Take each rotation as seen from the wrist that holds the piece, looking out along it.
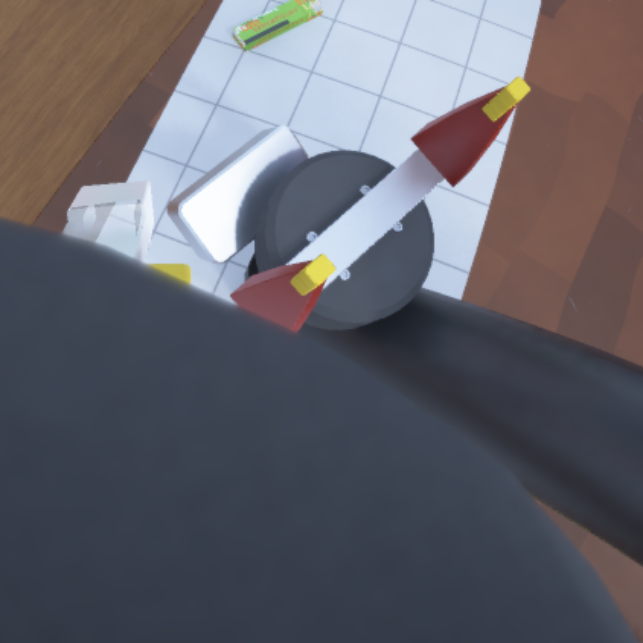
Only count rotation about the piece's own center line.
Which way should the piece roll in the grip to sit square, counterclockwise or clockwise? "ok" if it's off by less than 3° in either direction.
Clockwise
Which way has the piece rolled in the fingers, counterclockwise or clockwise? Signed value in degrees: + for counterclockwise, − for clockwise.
6
